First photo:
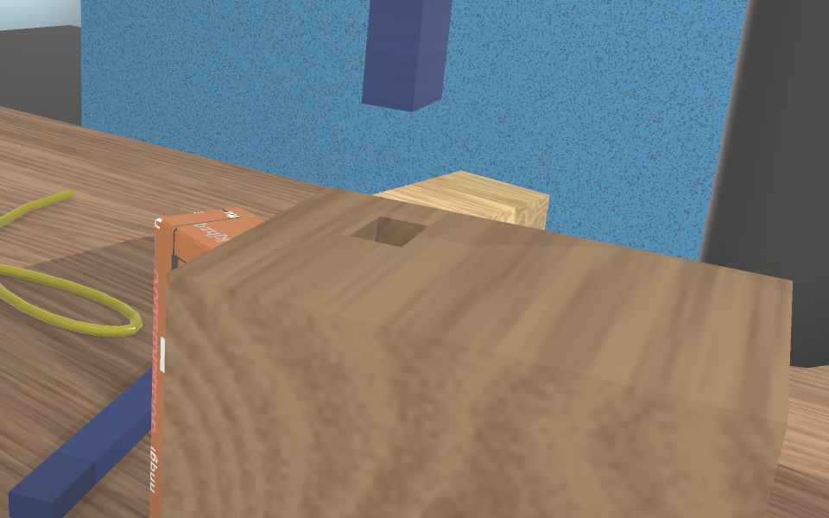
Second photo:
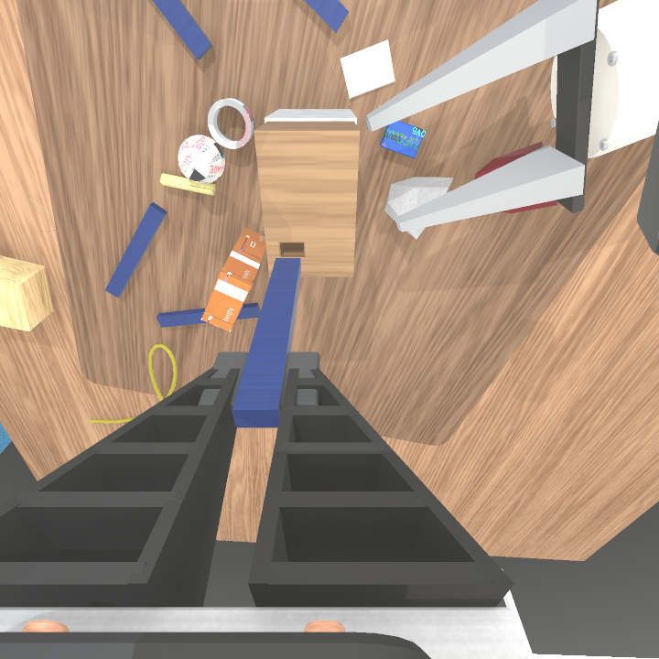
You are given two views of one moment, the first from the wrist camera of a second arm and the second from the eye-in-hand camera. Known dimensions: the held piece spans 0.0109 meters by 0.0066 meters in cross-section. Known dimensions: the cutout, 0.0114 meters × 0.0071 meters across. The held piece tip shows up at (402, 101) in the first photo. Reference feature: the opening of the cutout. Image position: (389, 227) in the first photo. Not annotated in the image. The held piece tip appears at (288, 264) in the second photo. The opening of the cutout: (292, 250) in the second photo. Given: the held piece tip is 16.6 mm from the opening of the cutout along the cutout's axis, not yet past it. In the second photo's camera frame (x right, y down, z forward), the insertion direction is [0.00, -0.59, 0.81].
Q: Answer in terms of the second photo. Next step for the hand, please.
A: It's lined up and straight, so push it straight in.
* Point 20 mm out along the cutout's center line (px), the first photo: (404, 73)
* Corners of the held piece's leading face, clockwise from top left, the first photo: (361, 103), (393, 91), (441, 99), (412, 112)
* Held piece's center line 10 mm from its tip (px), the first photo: (410, 19)
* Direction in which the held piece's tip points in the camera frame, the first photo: [-0.10, 0.94, 0.34]
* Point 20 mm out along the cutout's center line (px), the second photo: (288, 268)
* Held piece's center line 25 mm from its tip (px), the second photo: (283, 292)
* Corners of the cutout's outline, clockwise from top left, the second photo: (279, 243), (303, 243), (304, 257), (280, 257)
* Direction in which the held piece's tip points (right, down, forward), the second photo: [0.00, -0.59, 0.81]
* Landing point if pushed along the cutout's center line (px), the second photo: (291, 250)
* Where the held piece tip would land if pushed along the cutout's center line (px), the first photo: (390, 227)

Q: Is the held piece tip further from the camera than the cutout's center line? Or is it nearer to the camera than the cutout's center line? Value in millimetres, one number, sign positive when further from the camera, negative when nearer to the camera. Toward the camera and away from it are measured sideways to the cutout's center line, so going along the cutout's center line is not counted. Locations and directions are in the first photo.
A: 0
